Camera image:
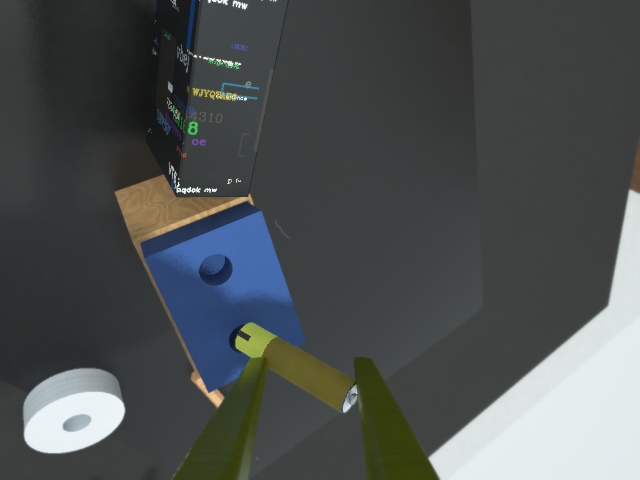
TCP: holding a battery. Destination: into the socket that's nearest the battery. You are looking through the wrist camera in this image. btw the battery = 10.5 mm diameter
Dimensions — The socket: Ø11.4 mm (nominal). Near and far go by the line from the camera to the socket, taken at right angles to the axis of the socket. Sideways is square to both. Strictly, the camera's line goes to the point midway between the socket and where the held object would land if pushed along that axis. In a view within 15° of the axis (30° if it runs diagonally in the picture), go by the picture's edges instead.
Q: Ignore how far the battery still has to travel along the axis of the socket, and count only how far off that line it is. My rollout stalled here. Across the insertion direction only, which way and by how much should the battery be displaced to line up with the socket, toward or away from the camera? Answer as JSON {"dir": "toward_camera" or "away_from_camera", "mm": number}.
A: {"dir": "away_from_camera", "mm": 4}

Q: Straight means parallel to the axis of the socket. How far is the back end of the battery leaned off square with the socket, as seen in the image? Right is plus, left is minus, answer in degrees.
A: 23°

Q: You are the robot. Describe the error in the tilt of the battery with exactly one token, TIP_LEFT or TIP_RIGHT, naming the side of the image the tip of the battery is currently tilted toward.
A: TIP_LEFT

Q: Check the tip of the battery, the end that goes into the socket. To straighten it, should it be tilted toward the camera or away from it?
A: Away from it
